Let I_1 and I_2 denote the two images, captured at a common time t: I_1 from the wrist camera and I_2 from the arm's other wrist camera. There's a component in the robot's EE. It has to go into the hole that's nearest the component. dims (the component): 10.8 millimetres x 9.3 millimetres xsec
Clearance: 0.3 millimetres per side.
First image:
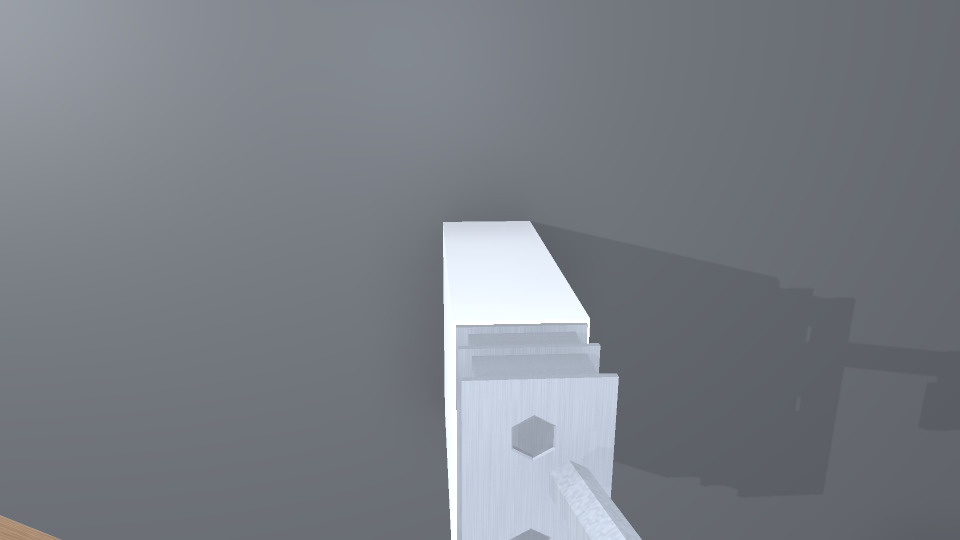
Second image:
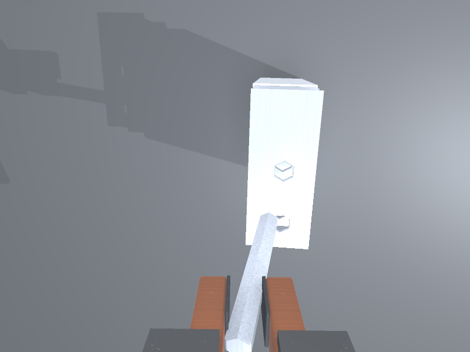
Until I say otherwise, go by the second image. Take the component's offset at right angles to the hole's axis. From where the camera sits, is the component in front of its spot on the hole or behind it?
in front

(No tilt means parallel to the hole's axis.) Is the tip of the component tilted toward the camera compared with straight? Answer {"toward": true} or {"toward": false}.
{"toward": true}

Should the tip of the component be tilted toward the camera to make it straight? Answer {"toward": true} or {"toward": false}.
{"toward": false}

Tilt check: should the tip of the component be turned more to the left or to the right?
left

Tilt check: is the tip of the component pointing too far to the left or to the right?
right

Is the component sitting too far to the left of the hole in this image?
Yes
